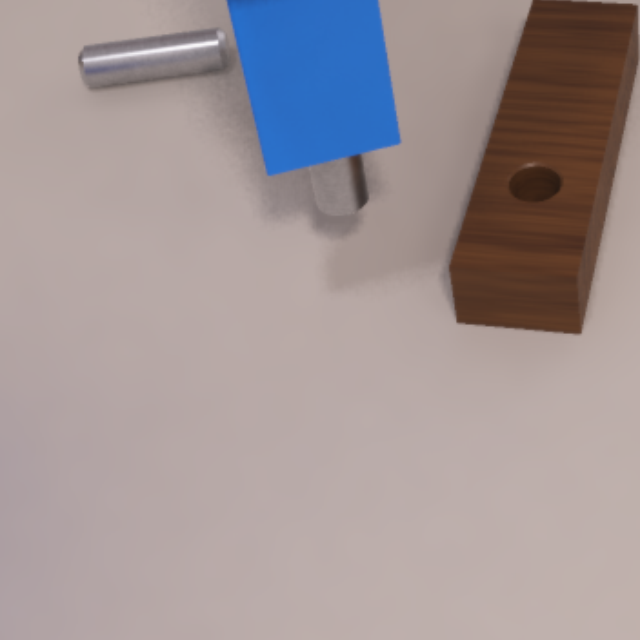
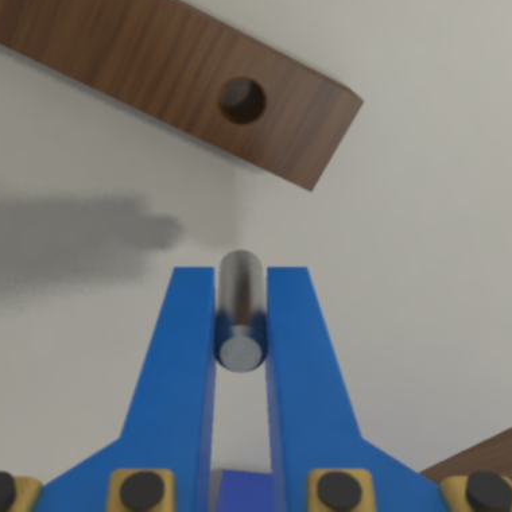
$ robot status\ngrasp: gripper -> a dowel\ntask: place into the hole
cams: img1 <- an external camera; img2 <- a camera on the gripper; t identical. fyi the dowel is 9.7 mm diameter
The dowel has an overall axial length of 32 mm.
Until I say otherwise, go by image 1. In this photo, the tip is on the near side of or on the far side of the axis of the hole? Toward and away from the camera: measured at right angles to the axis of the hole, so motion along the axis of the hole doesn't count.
Near side
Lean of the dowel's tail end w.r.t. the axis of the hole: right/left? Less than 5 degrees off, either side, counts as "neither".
neither
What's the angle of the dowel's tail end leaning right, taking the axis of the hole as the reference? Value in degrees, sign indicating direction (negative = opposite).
0
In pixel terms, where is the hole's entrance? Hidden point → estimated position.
(534, 182)
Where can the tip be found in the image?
(344, 203)
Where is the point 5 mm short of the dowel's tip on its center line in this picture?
(339, 182)
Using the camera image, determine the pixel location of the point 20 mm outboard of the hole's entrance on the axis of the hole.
(527, 102)
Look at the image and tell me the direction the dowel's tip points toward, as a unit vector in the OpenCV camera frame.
[0.05, 0.82, 0.57]
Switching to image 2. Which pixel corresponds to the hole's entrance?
(241, 102)
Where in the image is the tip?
(240, 267)
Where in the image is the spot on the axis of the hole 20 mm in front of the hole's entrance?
(247, 125)
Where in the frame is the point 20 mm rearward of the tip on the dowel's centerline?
(240, 315)
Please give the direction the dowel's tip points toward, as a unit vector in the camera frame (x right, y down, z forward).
[0.00, -0.33, 0.95]
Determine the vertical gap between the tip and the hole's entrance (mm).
6.3
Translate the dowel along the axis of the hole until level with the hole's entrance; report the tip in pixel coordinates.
(239, 254)
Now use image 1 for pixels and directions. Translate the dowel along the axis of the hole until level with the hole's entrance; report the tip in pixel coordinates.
(348, 227)
